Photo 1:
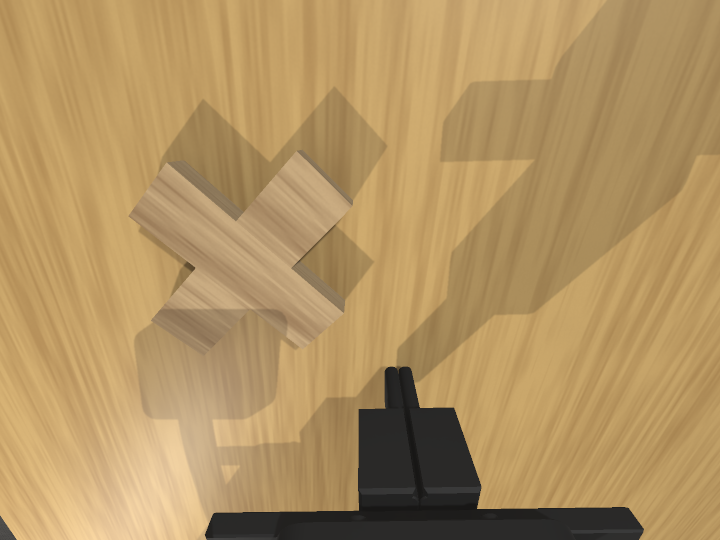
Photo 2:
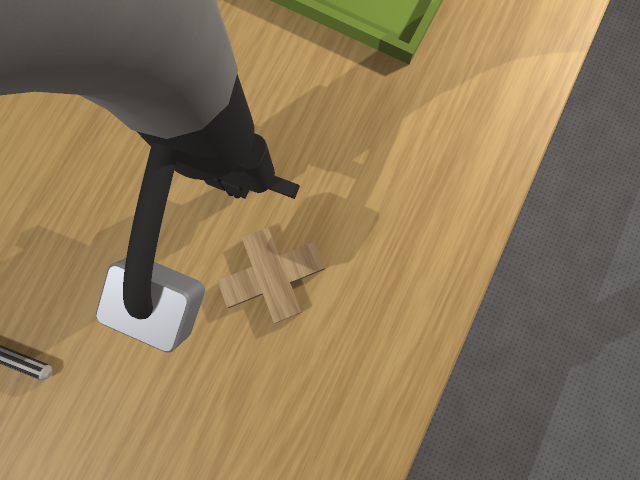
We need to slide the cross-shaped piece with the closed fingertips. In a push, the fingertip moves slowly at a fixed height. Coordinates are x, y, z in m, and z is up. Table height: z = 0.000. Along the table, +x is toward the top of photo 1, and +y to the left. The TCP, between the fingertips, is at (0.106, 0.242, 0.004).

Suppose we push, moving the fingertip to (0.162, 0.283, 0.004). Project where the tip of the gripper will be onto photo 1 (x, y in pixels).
(296, 269)

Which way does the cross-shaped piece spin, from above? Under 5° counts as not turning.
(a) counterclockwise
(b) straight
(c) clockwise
a
